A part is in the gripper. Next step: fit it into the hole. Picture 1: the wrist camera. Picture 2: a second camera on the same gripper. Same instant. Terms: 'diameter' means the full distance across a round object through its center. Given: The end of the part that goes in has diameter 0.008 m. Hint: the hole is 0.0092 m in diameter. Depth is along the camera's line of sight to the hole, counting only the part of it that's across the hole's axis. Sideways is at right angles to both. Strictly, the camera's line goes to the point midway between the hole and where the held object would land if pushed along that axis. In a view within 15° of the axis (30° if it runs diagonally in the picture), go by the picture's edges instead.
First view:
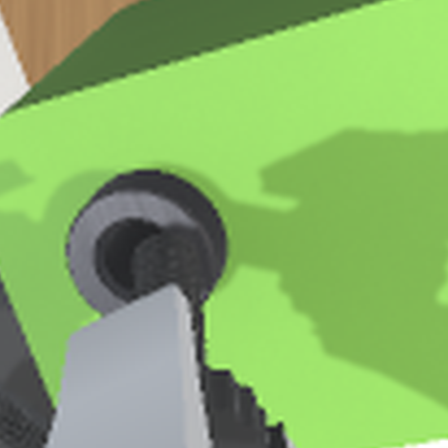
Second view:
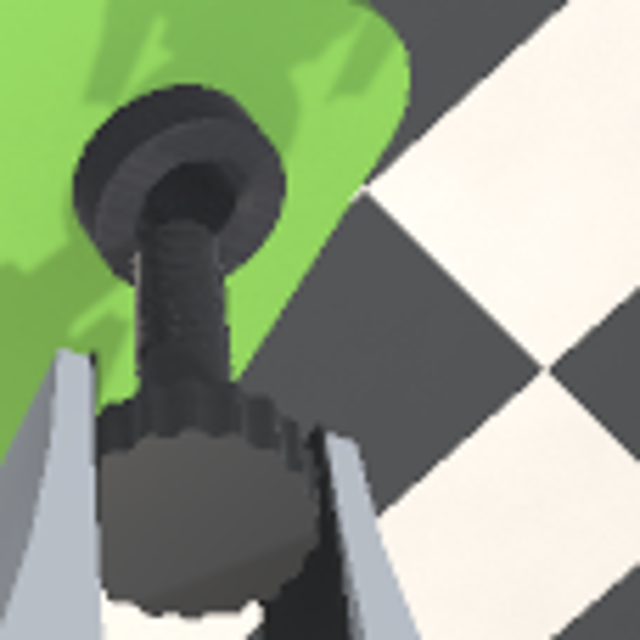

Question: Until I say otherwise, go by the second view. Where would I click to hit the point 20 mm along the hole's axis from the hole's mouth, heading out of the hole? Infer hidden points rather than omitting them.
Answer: [288, 341]
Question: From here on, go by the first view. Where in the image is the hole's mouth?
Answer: [138, 262]
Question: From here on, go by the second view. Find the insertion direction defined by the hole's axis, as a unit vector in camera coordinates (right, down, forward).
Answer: [-0.35, -0.53, 0.77]
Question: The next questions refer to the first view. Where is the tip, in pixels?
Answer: [166, 259]
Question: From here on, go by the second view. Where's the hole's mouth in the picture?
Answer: [194, 210]
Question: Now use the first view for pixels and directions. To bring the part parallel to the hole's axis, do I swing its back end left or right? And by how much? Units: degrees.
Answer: Left, 16 degrees
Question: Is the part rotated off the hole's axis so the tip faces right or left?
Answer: Left
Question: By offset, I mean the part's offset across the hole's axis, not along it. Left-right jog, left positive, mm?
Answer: 4 mm
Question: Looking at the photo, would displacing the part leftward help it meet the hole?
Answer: Yes
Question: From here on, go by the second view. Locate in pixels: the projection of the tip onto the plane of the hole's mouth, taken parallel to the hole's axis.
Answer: [172, 246]
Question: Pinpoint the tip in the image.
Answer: [178, 254]
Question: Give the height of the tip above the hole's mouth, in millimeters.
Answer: 1 mm
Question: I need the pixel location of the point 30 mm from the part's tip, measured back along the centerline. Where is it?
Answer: [189, 484]
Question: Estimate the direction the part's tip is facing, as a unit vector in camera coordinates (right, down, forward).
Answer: [0.00, -0.57, 0.82]
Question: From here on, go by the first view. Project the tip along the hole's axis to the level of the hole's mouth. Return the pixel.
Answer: [169, 254]
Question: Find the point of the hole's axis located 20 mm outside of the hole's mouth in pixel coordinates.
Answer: [86, 337]
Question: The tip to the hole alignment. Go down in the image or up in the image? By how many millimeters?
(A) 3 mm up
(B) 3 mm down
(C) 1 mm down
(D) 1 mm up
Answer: C
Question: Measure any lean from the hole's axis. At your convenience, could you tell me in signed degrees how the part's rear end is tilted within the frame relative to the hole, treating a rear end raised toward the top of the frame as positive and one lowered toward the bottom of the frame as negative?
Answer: -12°
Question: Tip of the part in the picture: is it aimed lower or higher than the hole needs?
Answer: higher
